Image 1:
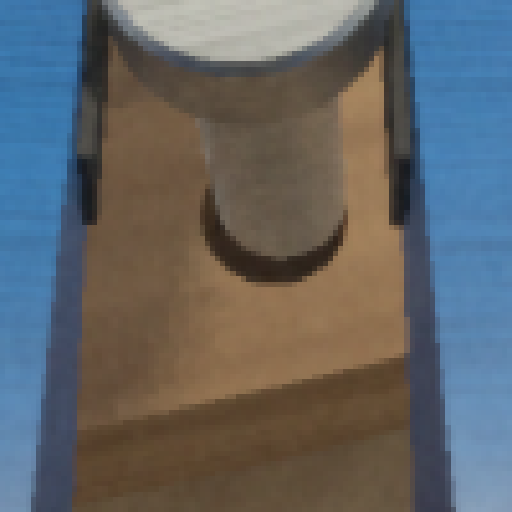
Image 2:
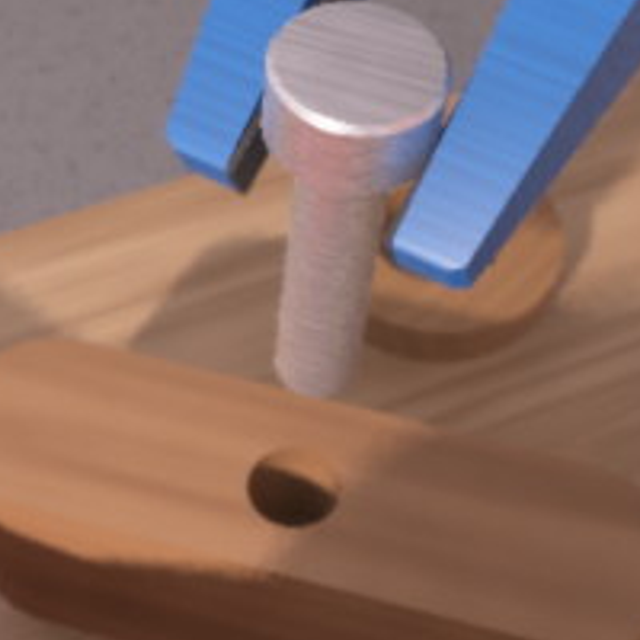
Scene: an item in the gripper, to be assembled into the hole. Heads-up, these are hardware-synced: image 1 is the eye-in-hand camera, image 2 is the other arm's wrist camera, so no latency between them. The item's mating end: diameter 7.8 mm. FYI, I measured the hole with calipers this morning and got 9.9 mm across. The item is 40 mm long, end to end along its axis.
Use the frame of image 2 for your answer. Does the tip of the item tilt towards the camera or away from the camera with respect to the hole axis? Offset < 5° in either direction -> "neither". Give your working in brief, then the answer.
Tip at [316, 363]
30 mm back along its center line: [347, 150]
If it were straight, that would be at [326, 140]
The difference has a component of 9.3 px towards the camera
At about 9.03 px/mm, that's 9.3 / 9.03 = 1.0 mm
Its top leans asin(1.0 / 30) = 2° that way, so its tip points away from the camera
Answer: neither
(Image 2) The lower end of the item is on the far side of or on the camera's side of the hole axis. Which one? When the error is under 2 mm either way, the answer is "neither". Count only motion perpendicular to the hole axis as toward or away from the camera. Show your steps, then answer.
Image 2: tip at [316, 363], hole at [294, 486]
Image 1: tip at [281, 196], hole at [274, 216]
Let g be the gap along the axis, d the offset away from image 2's camera, and s the offset to the right in image 2
s ≈ 1.7 mm
In image 2 it looks 11.8 mm out along the axis: 0.53 g + 0.85 d - 0.01 s = 11.8
In image 1 it looks 1.2 mm out along the axis: 0.3 g - 0.82 d - 0.49 s = 1.2
Solving: g = 16.6 mm, d = 3.6 mm
Answer: Far side
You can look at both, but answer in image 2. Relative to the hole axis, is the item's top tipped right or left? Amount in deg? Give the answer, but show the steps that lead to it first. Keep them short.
Tip at [316, 363]
30 mm back along its center line: [347, 150]
If it were straight, that would be at [326, 140]
The difference has a component of 20.8 px right
At about 12.55 px/mm, that's 20.8 / 12.55 = 1.7 mm
Its top leans asin(1.7 / 30) = 3° that way, so its tip points left
Answer: Right, 3°
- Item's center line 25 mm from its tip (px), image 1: [258, 48]
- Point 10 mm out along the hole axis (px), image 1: [276, 170]
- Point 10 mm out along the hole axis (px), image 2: [295, 433]
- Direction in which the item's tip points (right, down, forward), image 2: [-0.08, 0.55, 0.83]
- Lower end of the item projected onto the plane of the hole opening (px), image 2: [311, 458]
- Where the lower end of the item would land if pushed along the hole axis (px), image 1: [277, 271]
